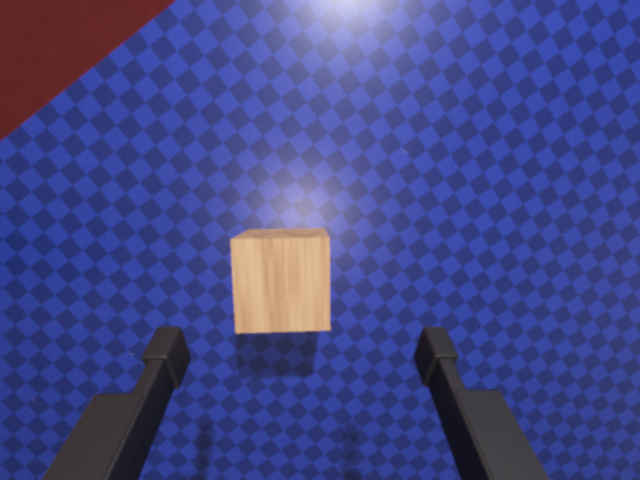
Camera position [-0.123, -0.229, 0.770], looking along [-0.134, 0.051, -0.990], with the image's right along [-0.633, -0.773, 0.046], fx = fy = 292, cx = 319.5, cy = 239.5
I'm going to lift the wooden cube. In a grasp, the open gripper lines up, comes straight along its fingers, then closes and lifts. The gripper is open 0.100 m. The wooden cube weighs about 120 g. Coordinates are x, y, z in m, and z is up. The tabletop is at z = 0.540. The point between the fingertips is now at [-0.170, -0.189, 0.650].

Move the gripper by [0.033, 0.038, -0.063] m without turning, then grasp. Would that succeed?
No.

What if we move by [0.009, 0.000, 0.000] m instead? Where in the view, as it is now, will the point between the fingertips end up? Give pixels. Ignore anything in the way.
[291, 327]

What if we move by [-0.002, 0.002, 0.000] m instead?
[304, 349]
